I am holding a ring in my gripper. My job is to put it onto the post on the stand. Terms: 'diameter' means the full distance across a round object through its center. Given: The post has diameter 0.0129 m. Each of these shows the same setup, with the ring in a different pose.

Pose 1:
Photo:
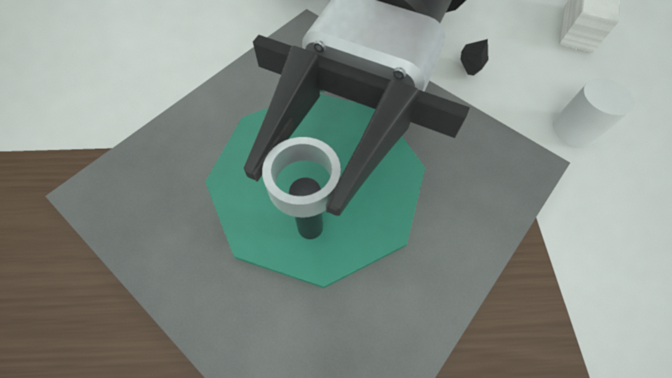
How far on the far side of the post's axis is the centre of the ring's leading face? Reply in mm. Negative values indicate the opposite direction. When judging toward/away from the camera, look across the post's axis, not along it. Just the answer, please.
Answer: -1
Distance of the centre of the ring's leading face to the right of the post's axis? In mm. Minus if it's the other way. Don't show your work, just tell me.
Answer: 0
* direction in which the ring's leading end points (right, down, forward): [-0.01, 0.46, 0.89]

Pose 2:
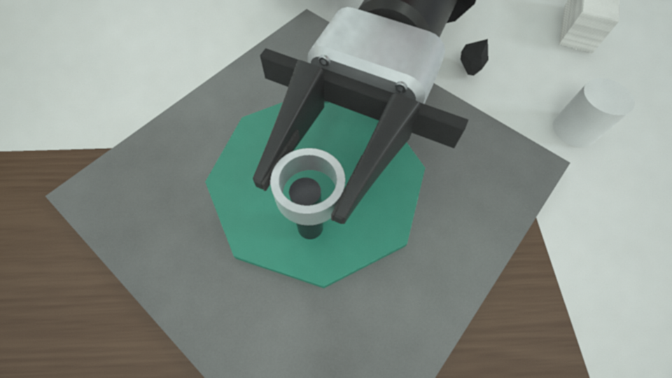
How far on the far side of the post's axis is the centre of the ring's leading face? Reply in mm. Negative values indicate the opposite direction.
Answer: -1
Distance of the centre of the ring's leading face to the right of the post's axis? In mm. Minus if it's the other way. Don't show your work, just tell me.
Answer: 2
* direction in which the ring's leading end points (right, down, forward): [-0.01, 0.46, 0.89]

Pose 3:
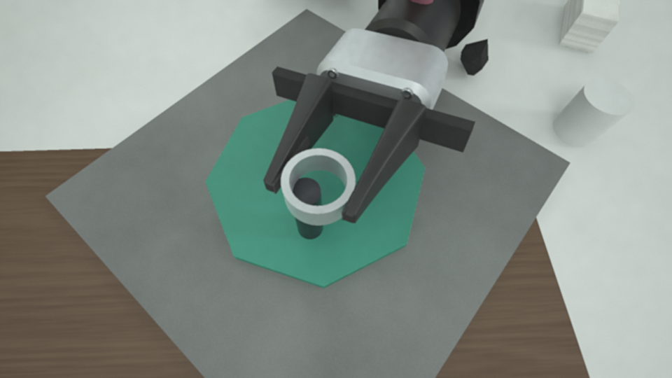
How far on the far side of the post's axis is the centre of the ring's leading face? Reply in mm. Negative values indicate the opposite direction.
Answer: -2
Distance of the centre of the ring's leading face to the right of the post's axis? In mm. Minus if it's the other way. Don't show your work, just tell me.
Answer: 6
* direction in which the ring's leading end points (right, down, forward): [-0.01, 0.46, 0.89]

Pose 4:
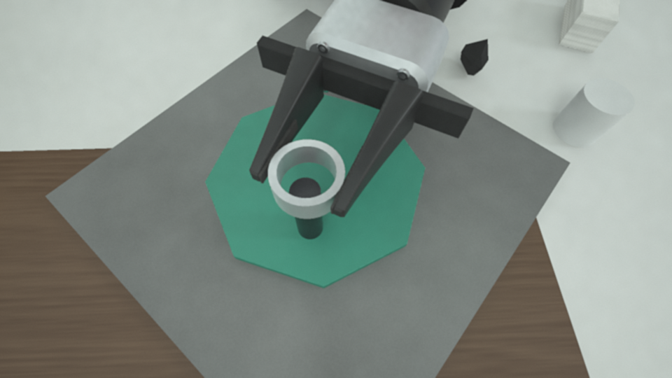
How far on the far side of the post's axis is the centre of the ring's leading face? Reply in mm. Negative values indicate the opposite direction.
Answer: -1
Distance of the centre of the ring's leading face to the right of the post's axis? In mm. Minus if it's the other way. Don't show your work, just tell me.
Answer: 2
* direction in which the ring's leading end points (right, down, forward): [-0.02, 0.46, 0.89]

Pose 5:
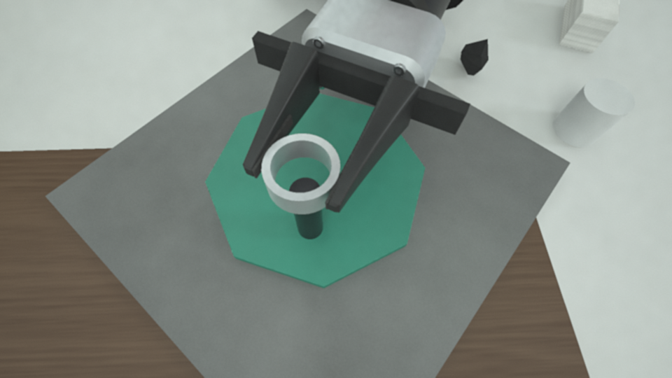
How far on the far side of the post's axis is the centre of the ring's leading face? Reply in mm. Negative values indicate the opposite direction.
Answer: 0
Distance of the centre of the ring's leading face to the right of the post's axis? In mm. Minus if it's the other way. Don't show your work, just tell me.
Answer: 0
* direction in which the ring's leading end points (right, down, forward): [-0.01, 0.46, 0.89]

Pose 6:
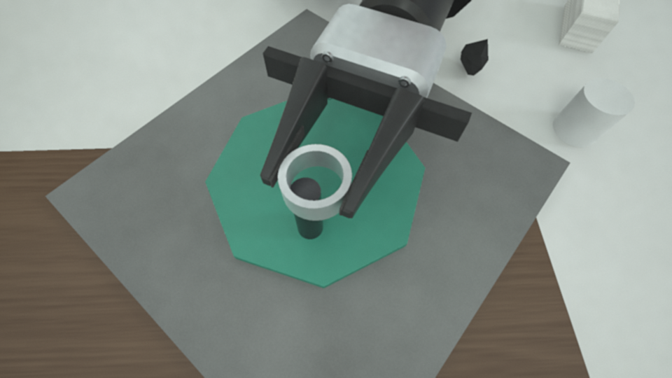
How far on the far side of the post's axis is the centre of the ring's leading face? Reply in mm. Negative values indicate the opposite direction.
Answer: 0
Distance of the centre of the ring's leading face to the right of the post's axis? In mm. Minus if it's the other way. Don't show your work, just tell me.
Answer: 5
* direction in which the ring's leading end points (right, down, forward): [0.01, 0.46, 0.89]

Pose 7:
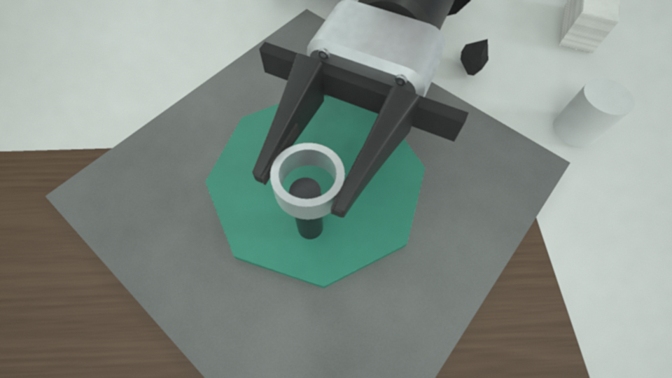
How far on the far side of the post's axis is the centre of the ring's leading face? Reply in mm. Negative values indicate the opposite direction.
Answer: 1
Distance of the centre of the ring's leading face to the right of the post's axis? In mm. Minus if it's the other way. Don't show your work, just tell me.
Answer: 2
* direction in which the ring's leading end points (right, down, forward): [-0.02, 0.48, 0.88]

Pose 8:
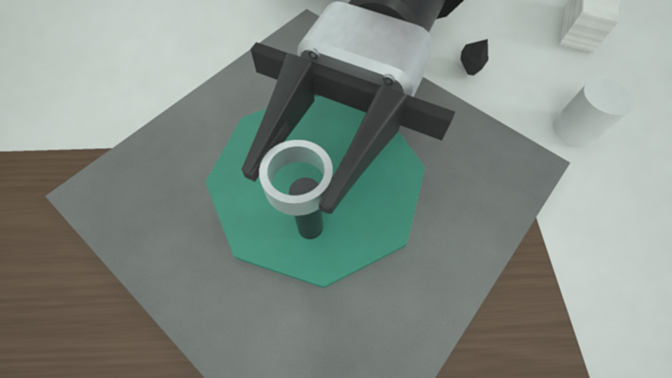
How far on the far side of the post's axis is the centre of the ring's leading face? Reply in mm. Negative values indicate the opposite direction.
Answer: 3
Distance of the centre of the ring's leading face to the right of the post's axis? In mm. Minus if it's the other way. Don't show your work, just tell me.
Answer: -2
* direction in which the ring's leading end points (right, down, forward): [-0.01, 0.46, 0.89]
